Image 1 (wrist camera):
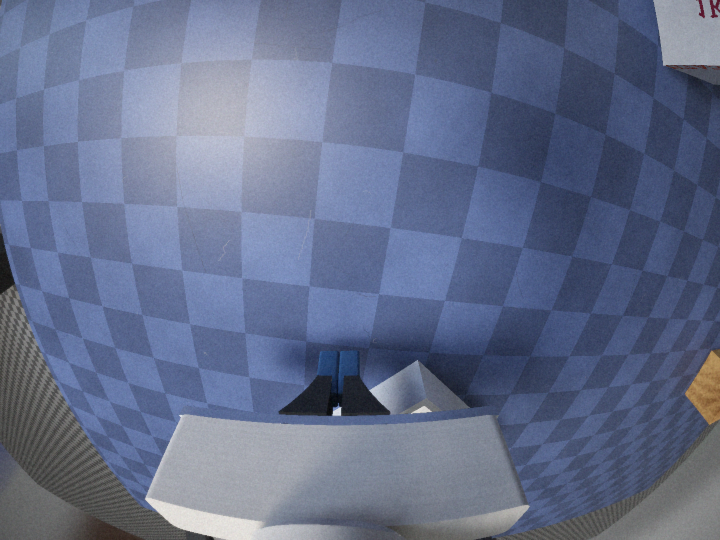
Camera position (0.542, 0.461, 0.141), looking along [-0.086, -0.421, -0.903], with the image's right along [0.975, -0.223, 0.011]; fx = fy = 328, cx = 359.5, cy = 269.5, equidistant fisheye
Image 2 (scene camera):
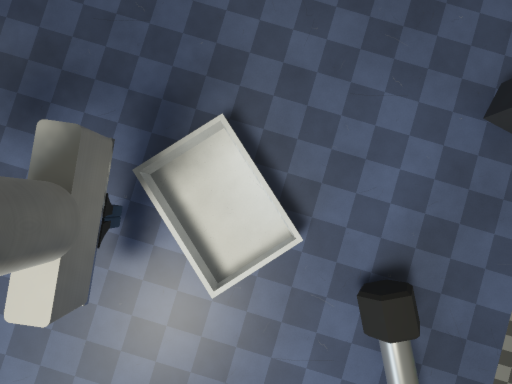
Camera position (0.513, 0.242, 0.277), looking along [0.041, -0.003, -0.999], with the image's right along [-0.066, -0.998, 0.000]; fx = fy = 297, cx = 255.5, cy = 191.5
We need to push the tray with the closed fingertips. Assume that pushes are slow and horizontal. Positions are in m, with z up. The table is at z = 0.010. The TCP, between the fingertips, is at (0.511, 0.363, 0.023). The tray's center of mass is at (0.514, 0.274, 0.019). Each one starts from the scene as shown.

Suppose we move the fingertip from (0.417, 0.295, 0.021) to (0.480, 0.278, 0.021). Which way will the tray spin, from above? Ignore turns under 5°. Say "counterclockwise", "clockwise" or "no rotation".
counterclockwise

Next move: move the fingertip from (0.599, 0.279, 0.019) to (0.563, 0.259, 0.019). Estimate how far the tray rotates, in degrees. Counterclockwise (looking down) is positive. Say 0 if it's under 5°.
-15

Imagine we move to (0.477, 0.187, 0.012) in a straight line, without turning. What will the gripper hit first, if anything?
The tray

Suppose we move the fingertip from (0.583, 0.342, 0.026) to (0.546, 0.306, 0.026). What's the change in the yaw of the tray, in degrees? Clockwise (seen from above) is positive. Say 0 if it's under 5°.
0

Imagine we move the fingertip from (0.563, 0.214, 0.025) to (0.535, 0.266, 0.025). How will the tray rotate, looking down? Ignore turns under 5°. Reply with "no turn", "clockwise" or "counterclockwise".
counterclockwise

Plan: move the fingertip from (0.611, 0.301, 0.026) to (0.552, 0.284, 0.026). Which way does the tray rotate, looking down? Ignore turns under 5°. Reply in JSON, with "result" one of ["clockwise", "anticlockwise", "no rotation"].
{"result": "no rotation"}
